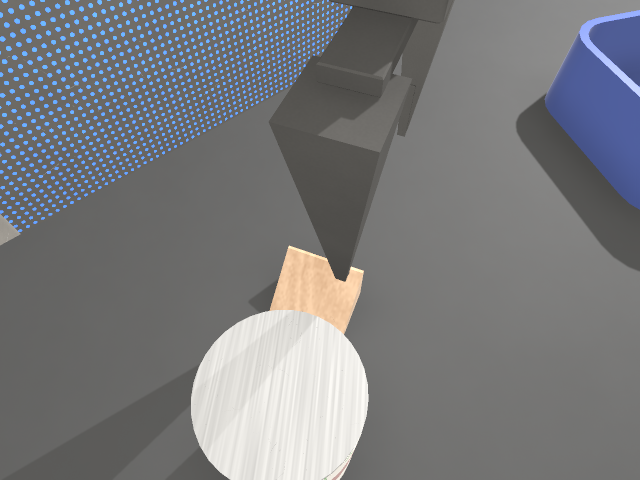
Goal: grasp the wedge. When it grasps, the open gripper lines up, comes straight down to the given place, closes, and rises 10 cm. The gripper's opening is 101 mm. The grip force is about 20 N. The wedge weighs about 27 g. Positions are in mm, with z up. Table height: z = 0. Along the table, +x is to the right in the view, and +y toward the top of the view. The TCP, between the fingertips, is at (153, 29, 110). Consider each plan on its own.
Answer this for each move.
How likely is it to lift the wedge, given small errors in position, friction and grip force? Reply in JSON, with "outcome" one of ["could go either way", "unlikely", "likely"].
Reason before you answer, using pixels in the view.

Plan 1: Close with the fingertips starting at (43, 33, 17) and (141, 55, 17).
Open fingertips: (211, 272) and (344, 246)
Their height above the table: 17 mm
Way in: clear.
The fingers overlap it by 17 mm from their tips.
They only catch its edge, so the first finger pushes it aside.
Answer: {"outcome": "unlikely"}

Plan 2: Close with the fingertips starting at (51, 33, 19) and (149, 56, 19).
Open fingertips: (222, 270) and (355, 244)
Their height above the table: 19 mm
Way in: clear.
The fingers overlap it by 15 mm from their tips.
They meet a corner or a slope.
That's too steep for friction to hold.
Answer: {"outcome": "unlikely"}
